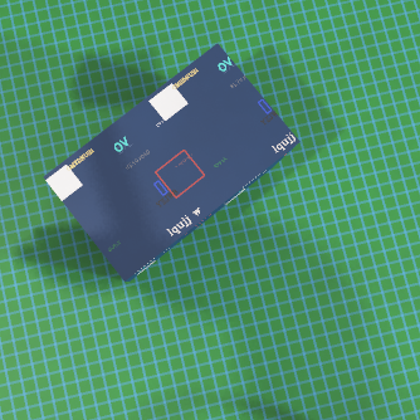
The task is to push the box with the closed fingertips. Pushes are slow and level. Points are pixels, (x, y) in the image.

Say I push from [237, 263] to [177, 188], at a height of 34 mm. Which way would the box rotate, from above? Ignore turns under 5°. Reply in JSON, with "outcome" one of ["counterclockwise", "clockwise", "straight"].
{"outcome": "straight"}

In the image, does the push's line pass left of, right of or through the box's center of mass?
Through it

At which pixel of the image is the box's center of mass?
[170, 172]
